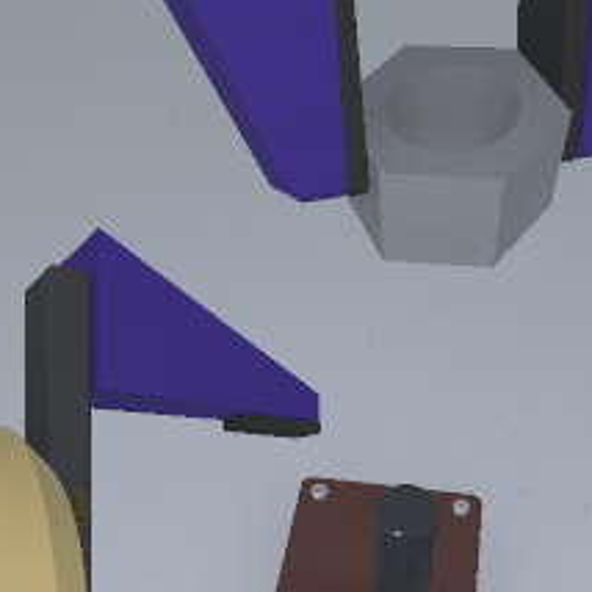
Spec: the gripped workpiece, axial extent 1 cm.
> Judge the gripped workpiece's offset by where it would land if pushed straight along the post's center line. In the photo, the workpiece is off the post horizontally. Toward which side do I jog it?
The left side
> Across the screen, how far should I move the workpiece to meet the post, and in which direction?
2 mm to the left
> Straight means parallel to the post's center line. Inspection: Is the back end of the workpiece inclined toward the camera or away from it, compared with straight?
The back end is inclined 7° toward the camera.
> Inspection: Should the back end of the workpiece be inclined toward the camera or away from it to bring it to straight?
The back end should be inclined 7° away from the camera.
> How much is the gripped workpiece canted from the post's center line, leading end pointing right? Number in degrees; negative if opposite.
2
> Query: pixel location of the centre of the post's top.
[406, 508]
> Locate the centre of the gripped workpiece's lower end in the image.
[445, 200]
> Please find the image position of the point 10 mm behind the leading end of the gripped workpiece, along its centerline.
[451, 109]
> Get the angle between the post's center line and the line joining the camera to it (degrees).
34°
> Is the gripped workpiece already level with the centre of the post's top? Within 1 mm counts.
No
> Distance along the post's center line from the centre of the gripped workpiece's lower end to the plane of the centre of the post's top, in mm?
60 mm
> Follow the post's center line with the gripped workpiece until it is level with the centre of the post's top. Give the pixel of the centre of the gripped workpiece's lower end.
[417, 508]
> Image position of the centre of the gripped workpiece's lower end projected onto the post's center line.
[427, 200]
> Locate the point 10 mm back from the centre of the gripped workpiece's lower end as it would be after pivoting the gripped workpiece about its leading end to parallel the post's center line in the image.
[455, 102]
